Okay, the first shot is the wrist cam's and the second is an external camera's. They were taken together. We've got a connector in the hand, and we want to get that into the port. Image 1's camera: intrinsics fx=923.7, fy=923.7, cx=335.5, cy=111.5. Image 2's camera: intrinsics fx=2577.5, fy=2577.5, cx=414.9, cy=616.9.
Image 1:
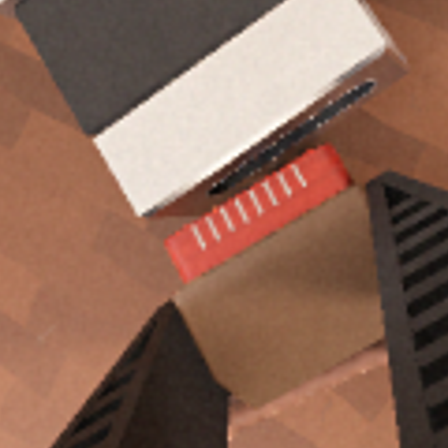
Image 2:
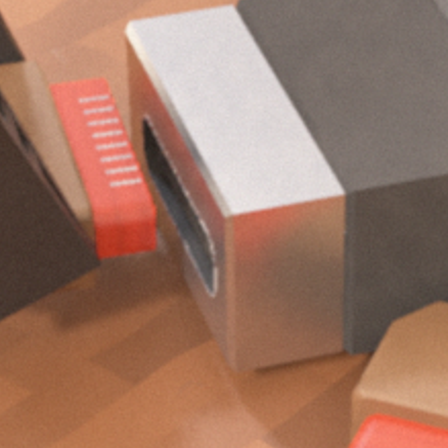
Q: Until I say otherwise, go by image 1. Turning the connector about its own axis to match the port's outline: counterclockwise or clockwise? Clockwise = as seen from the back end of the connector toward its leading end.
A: counterclockwise

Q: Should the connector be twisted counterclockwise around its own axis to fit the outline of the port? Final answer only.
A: yes

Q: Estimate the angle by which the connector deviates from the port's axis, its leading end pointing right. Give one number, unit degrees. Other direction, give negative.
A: 3

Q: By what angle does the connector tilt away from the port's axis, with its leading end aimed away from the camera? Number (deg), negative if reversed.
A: -1

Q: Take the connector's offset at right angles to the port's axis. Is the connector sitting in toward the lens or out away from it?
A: out
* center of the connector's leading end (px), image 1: [248, 193]
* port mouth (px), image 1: [290, 139]
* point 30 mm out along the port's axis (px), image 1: [406, 321]
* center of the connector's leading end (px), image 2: [129, 162]
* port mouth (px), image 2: [177, 203]
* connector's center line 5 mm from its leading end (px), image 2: [87, 168]
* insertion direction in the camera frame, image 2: [0.94, -0.22, 0.27]
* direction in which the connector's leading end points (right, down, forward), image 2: [0.95, -0.18, 0.24]
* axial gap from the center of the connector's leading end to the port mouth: 3 mm
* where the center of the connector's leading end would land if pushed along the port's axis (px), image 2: [154, 157]
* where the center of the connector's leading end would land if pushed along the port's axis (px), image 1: [237, 176]

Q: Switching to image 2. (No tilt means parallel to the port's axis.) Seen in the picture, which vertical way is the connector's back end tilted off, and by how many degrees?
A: Up, 2°
